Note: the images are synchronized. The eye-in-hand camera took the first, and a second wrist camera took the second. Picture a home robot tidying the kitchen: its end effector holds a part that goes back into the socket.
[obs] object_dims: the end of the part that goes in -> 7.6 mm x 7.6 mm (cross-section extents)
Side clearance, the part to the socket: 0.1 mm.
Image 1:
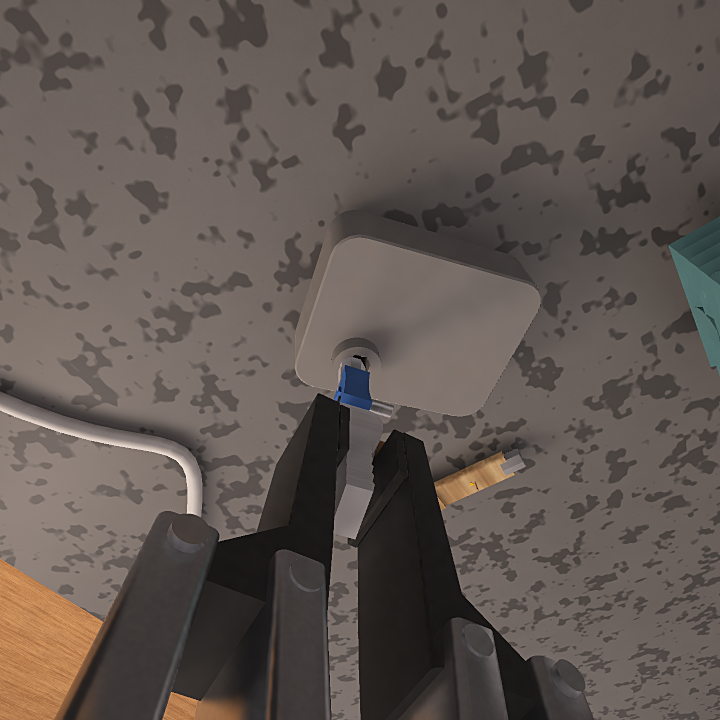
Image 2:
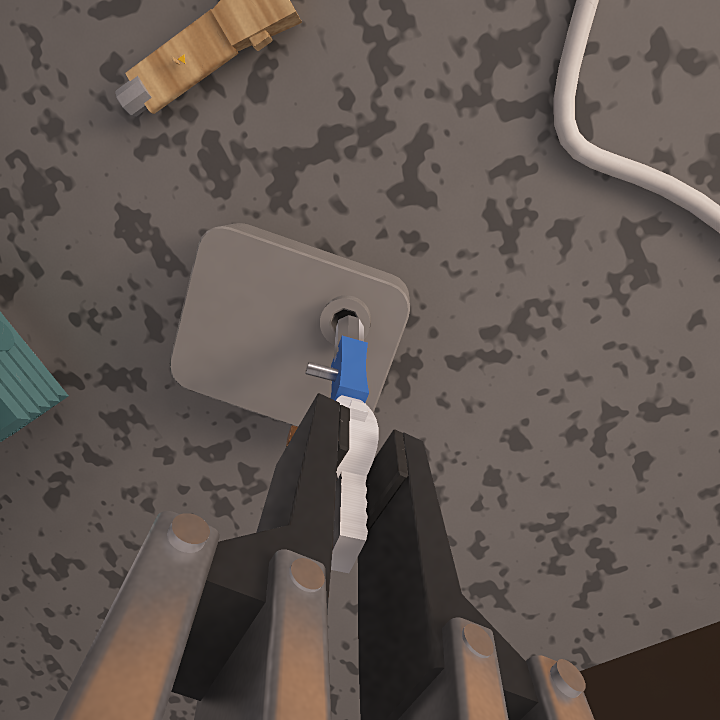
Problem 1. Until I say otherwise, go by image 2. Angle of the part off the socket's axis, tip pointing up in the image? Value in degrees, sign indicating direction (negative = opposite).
18

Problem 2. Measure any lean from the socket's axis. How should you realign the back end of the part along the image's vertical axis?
Tilt it up

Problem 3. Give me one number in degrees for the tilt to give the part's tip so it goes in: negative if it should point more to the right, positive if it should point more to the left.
-4°

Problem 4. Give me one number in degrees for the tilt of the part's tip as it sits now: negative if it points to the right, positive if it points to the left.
+4°

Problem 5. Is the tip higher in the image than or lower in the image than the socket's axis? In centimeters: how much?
0.0 cm
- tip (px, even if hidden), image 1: (352, 368)
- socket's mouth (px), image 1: (356, 367)
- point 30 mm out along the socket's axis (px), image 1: (366, 433)
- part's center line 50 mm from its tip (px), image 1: (351, 439)
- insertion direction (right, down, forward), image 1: [-0.09, -0.58, 0.81]
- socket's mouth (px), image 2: (344, 323)
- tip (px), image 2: (349, 326)
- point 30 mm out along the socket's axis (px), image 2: (332, 350)
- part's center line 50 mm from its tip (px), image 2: (347, 442)
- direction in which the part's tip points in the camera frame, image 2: [0.00, -0.57, 0.82]
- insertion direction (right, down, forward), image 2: [0.07, -0.28, 0.96]
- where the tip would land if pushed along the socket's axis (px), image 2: (350, 325)
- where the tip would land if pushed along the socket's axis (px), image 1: (351, 366)
